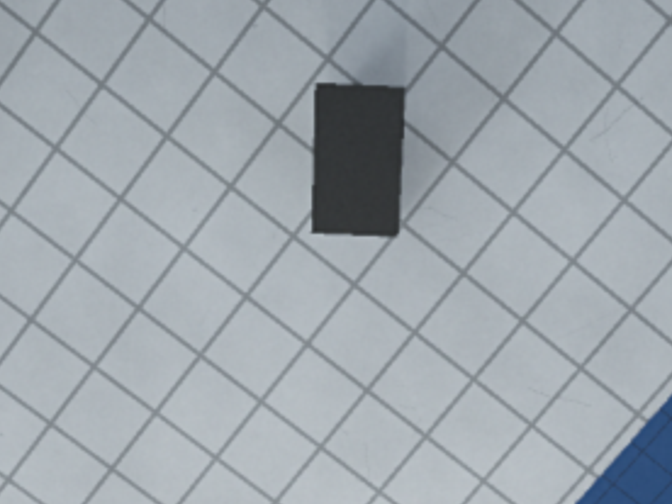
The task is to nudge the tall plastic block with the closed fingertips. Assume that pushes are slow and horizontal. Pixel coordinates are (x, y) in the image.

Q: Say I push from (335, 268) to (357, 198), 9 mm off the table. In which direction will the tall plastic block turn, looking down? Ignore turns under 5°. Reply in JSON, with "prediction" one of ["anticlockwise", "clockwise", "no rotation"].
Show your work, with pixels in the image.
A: In the image, it goes mostly up.
The center of mass is at (363, 160). Projected to the push's height, it's at (368, 160).
The push's line passes through the center of mass.
Pushing up, through the center of mass, slides it with almost no turn.
Answer: {"prediction": "no rotation"}
